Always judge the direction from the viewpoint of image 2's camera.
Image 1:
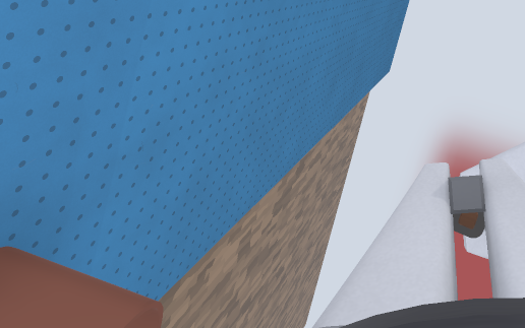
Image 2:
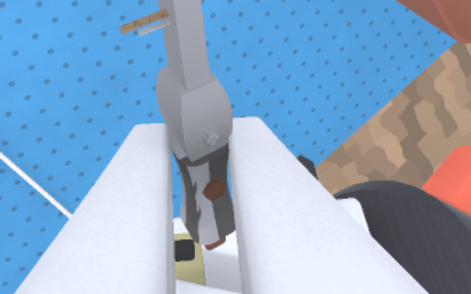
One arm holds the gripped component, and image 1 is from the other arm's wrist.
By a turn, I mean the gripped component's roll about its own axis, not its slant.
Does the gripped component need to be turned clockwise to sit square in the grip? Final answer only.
yes
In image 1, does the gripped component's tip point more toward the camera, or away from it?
toward
